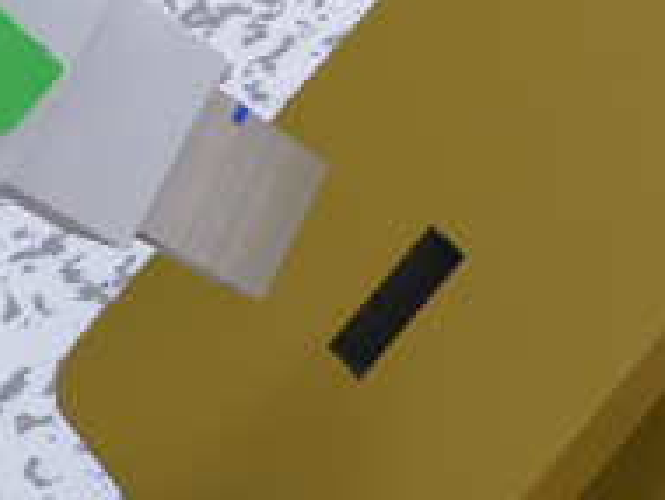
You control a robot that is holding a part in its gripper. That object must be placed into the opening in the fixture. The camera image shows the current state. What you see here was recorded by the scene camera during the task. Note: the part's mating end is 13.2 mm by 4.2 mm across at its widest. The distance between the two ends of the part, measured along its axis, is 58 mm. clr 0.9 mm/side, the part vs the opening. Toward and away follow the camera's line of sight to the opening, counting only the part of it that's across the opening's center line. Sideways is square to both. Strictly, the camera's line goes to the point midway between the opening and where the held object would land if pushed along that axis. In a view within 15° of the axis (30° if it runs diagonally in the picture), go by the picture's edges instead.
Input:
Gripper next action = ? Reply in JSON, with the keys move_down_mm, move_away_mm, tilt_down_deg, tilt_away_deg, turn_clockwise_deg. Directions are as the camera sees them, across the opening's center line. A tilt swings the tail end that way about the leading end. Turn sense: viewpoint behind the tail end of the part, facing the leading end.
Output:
{"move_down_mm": -0.1, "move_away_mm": 0.4, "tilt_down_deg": 0, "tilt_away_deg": 0, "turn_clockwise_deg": 21}
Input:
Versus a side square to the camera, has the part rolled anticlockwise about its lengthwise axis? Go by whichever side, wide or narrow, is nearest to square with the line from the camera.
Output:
Yes
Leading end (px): (280, 228)
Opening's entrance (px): (396, 301)
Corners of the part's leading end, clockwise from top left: (297, 160), (328, 169), (263, 298), (232, 288)
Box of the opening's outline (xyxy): [327, 224, 466, 380]
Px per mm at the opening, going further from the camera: 7.8
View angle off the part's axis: 46°
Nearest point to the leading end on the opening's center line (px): (278, 226)
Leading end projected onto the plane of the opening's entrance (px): (398, 303)
